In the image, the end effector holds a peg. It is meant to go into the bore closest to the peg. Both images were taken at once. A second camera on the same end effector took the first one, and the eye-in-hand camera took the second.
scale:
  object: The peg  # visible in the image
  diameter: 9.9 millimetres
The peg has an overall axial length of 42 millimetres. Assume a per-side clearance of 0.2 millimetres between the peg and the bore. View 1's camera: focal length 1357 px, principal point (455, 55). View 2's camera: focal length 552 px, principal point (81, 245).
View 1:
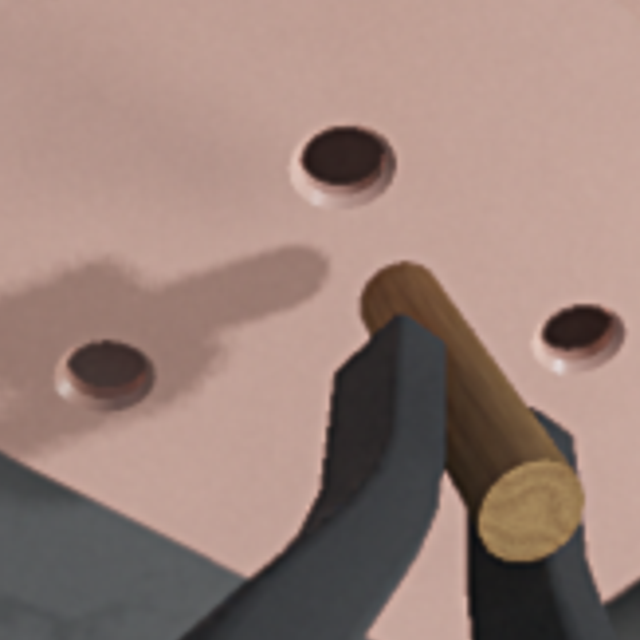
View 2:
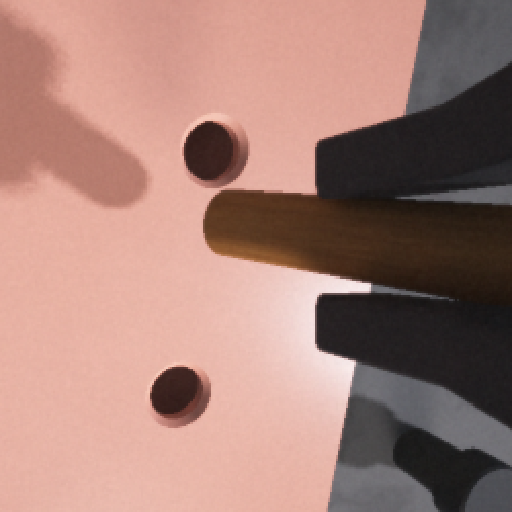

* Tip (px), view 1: (400, 301)
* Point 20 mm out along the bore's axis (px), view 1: (355, 281)
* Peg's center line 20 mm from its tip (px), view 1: (454, 387)
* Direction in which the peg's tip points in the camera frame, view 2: [-0.53, -0.13, 0.84]
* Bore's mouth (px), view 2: (214, 151)
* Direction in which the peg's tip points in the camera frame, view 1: [-0.31, -0.27, 0.91]
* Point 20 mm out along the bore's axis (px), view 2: (283, 152)
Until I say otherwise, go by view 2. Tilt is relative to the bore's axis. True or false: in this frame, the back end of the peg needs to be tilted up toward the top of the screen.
False
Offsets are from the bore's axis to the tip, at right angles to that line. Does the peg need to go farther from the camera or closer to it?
Farther from the camera, by 2.7 mm.
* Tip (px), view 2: (227, 222)
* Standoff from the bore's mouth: 13.1 mm
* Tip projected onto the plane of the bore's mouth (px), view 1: (389, 228)
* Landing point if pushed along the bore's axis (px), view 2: (189, 212)
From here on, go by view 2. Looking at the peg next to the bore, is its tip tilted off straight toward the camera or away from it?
Its tip is tilted off toward the camera.
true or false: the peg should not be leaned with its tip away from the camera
false
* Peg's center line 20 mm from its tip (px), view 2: (354, 238)
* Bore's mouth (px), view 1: (343, 167)
